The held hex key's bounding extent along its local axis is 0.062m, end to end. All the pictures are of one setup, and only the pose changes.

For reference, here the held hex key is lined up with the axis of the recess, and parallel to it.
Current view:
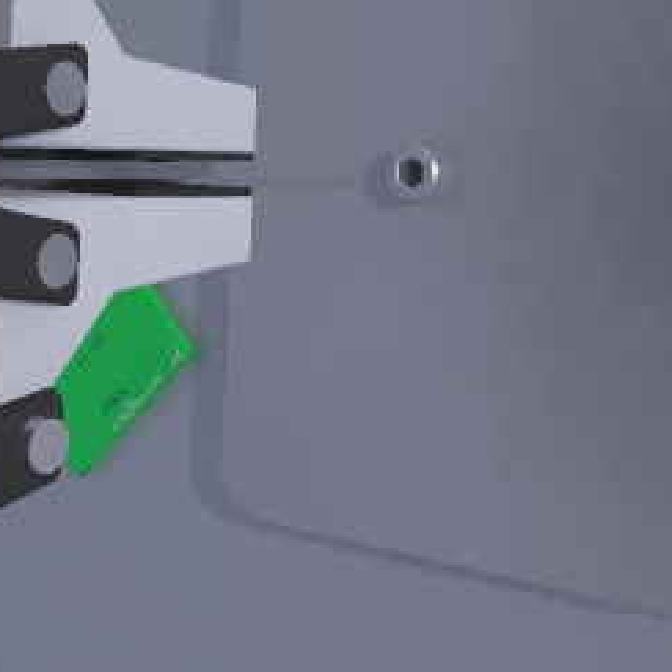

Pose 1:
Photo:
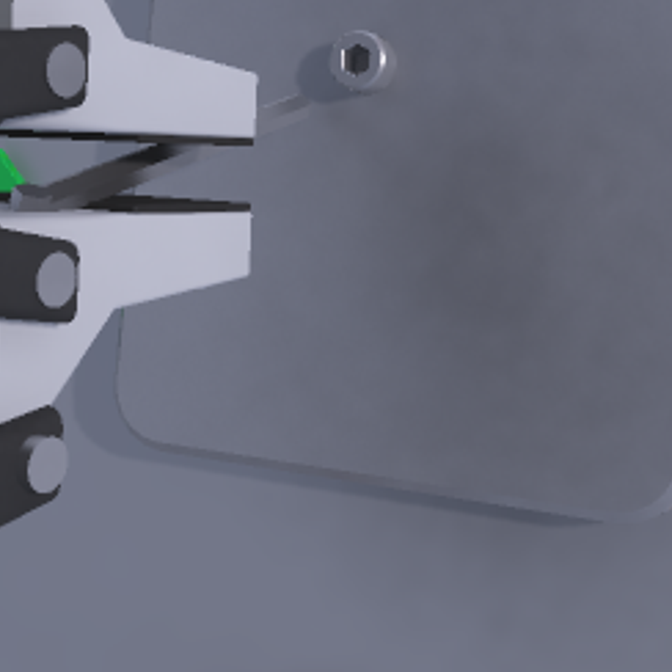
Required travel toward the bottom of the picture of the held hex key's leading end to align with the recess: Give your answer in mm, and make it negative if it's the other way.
-8

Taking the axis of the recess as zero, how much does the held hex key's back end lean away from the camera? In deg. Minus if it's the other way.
-6.9

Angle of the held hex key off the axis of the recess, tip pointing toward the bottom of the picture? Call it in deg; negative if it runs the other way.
-14.3

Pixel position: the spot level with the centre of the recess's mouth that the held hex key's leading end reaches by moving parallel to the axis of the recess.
[301, 106]

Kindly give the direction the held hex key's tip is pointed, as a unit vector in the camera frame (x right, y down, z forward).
[0.39, -0.14, 0.91]

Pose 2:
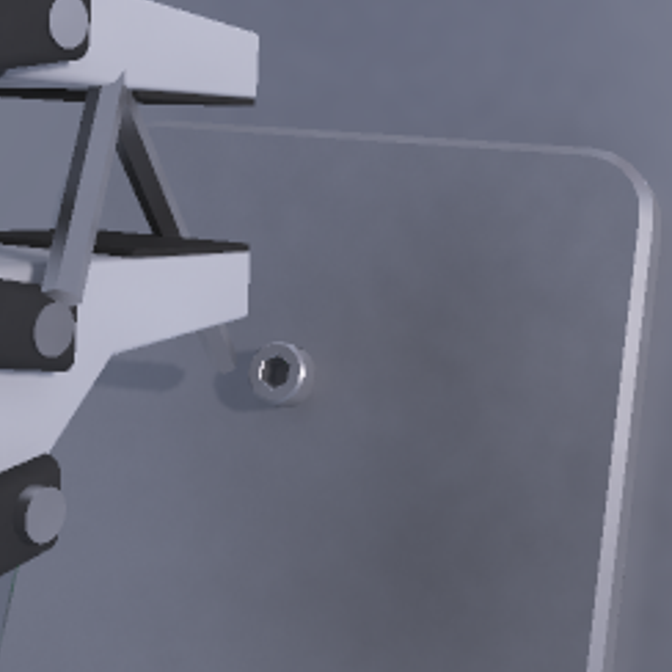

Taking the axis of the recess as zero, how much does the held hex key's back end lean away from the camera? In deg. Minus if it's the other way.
-8.5

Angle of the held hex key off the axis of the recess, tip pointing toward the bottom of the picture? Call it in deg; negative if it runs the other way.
+18.7

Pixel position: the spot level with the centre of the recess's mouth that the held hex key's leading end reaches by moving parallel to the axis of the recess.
[233, 365]

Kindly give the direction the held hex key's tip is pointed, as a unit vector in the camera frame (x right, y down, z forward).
[0.12, 0.57, 0.81]

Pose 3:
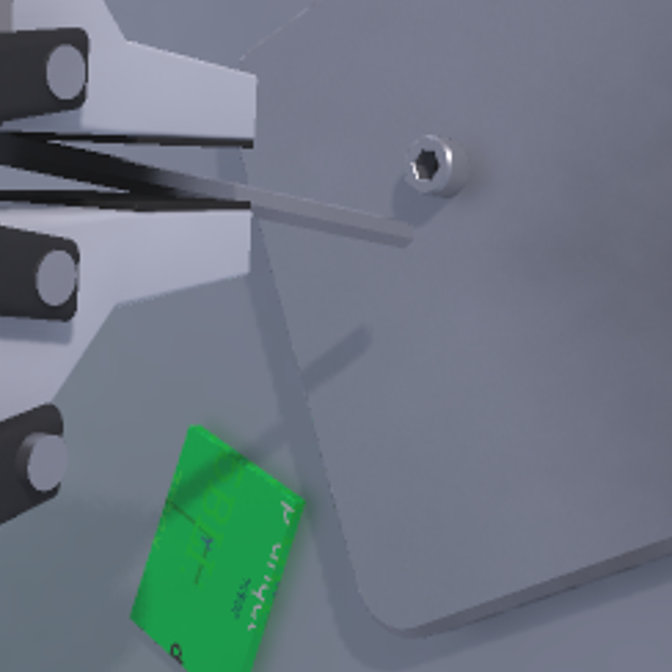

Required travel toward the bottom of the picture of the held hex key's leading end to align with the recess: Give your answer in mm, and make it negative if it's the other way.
-9

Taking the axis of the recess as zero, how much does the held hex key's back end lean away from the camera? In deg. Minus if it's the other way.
+9.2

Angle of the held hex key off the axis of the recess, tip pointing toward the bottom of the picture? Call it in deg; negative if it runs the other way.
+4.7

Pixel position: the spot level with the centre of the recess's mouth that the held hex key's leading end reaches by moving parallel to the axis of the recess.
[449, 239]

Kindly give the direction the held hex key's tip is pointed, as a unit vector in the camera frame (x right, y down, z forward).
[0.77, 0.22, 0.60]

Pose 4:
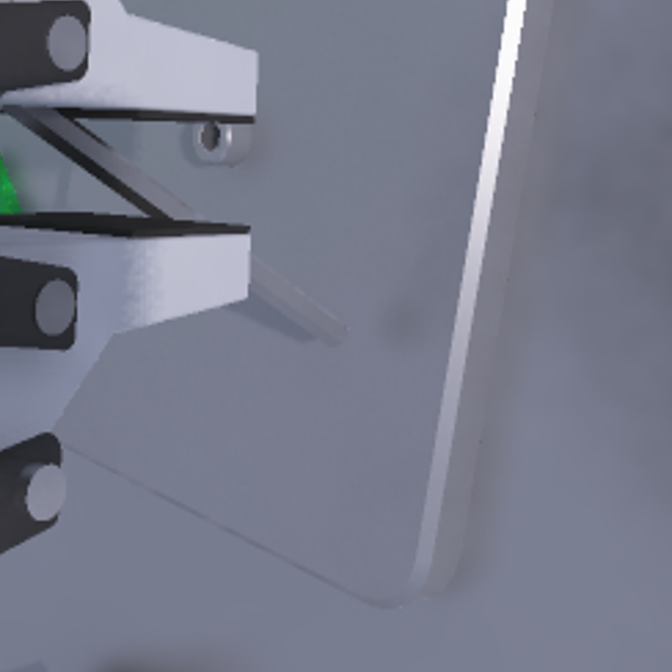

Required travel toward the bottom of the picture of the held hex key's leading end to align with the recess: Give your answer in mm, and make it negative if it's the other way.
-25

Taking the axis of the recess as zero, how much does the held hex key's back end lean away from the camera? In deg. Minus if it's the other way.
-5.8

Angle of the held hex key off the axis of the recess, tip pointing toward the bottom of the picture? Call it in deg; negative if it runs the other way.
+25.6

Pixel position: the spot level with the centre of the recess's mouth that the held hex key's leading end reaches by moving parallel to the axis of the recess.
[345, 334]

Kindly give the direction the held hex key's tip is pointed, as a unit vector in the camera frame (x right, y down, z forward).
[0.53, 0.50, 0.68]

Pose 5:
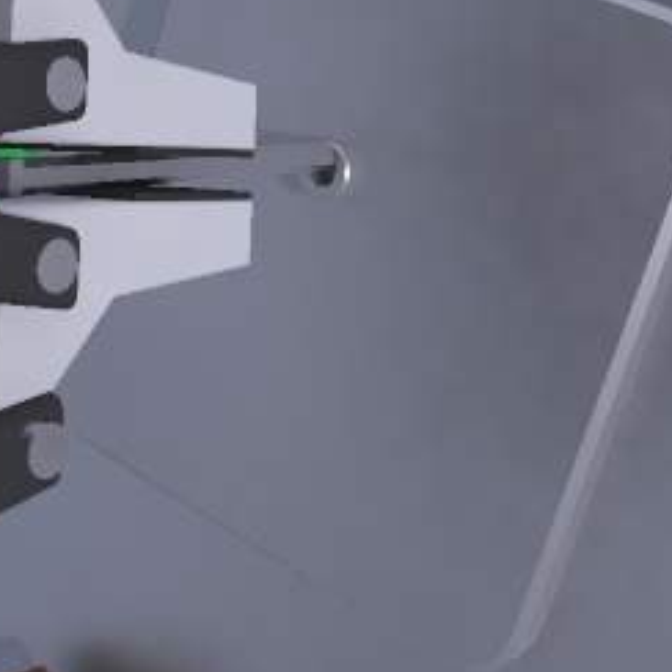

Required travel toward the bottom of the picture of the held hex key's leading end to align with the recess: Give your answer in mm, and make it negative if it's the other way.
+2

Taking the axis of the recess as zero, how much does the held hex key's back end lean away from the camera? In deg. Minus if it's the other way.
-1.8

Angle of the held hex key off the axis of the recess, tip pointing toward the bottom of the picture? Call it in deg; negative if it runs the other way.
-0.9

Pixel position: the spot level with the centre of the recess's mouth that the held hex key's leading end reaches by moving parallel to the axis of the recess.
[326, 156]

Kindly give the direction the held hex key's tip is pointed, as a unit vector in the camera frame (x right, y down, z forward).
[0.48, 0.01, 0.88]

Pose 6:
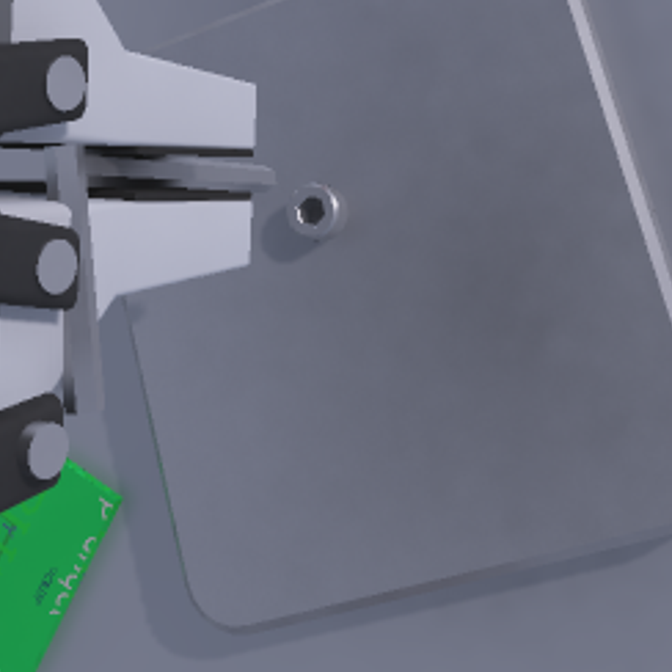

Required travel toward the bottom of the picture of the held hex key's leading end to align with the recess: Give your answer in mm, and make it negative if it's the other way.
+3

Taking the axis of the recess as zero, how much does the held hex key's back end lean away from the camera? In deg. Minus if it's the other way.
-8.5

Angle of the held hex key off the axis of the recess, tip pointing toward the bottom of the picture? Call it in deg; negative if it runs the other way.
-3.0

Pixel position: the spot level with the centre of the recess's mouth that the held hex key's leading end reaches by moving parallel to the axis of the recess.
[312, 190]

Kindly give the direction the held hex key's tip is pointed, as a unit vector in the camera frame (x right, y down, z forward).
[0.26, 0.08, 0.96]

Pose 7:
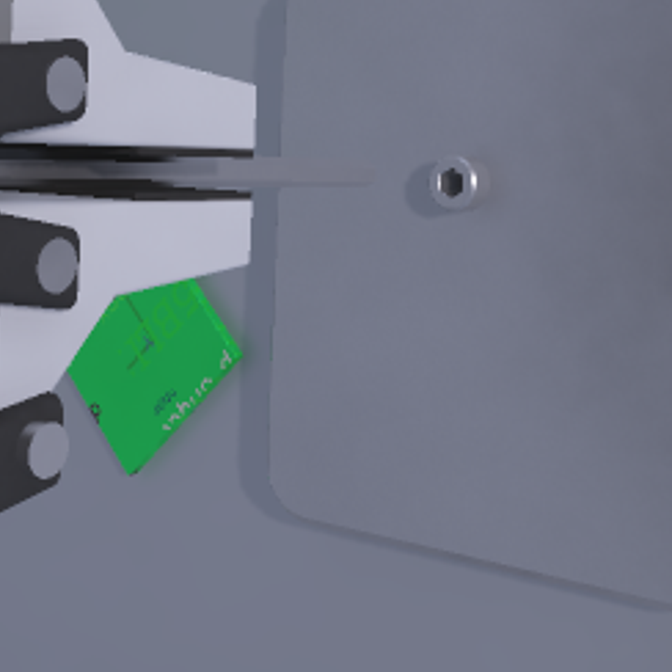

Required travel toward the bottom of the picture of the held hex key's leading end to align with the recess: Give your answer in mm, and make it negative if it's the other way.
+1

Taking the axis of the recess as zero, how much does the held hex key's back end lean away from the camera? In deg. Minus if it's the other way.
+2.7

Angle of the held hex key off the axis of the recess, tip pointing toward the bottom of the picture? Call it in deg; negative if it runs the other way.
+0.1

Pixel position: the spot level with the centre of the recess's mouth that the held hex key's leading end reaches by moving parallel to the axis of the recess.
[465, 174]

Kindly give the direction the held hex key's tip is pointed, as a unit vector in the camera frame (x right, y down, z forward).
[0.64, 0.06, 0.77]
